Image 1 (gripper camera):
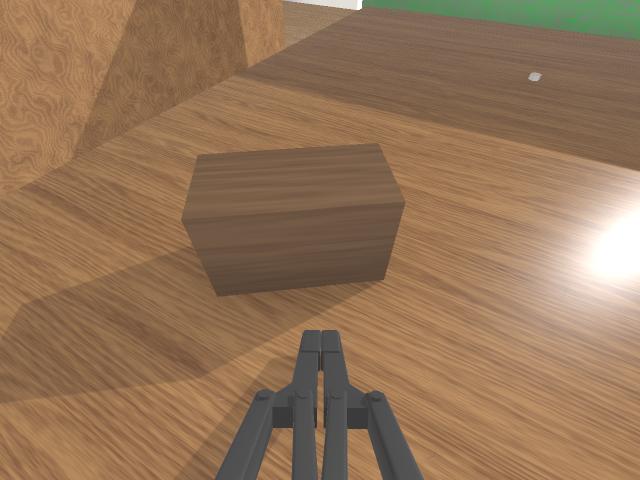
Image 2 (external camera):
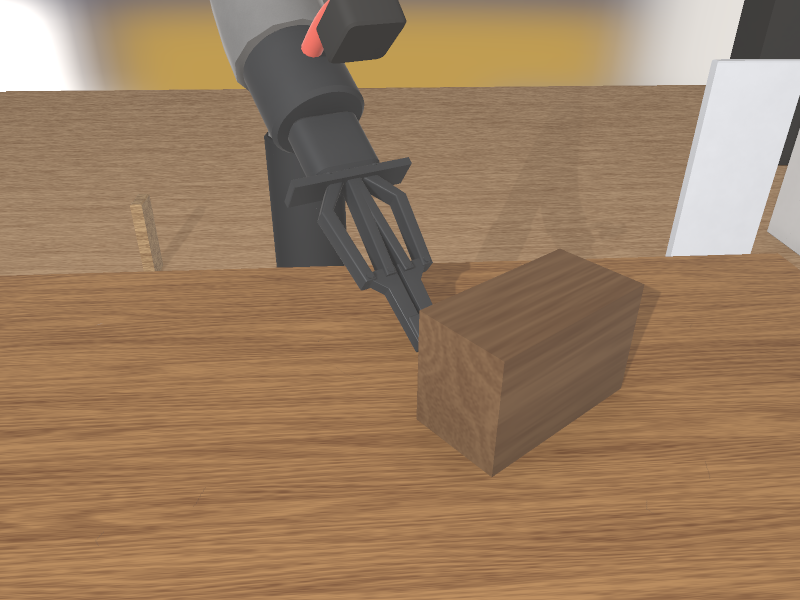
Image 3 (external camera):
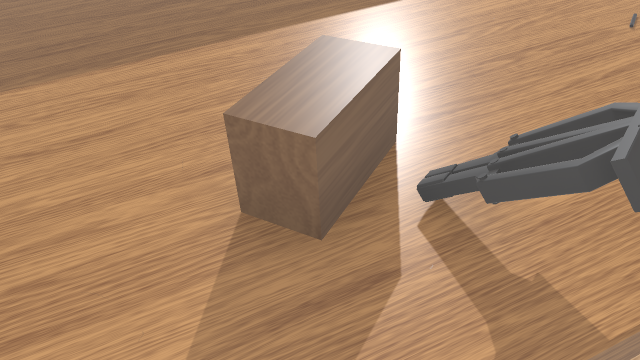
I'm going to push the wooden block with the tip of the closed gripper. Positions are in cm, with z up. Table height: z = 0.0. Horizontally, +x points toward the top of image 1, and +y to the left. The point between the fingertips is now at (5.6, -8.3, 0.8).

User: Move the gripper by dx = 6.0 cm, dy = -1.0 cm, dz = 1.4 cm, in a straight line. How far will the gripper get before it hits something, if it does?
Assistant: About 3.9 cm

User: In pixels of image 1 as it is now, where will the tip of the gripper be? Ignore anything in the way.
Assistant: (336, 241)
